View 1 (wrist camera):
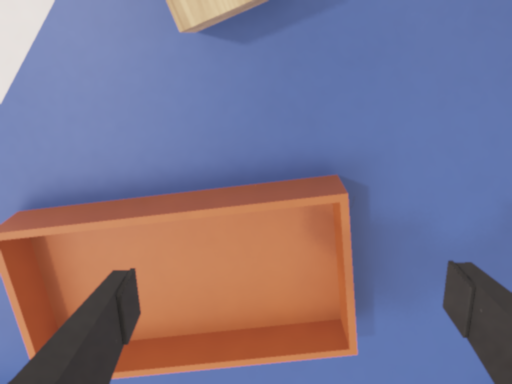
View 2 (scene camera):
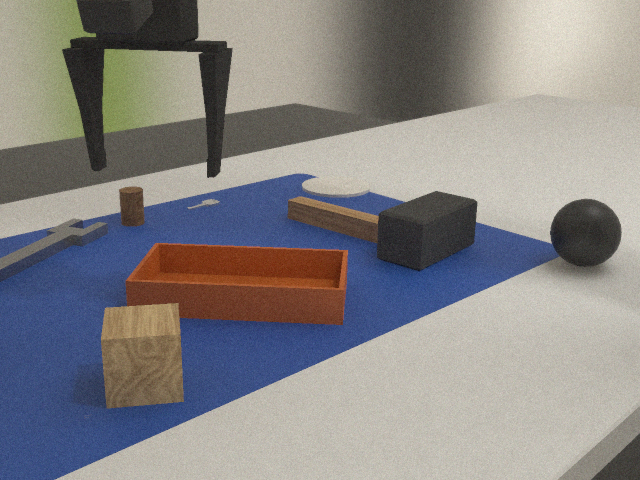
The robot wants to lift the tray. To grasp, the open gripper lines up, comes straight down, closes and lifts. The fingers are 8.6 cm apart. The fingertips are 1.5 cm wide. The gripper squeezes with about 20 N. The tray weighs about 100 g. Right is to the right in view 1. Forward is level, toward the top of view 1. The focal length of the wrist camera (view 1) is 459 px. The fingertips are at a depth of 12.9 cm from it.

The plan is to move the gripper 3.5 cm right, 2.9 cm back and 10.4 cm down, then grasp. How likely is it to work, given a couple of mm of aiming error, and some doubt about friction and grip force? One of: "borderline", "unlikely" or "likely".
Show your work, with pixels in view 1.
Open fingertips: (259, 232) and (427, 228)
Their height above the table: 2.3 cm
Way in: clear.
The fingers overlap it by 0.9 cm from their tips.
Width at the pads: 0.4 cm
Once gripped, the pads press on it head-on.
Weight: about 100 g
Center of mass: (187, 277), 9.1 cm horizontally from the middle of where it's gripped
The pads can hold that.
Answer: likely

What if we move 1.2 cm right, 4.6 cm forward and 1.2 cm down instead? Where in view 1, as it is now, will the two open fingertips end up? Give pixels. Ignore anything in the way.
(179, 121) and (494, 112)
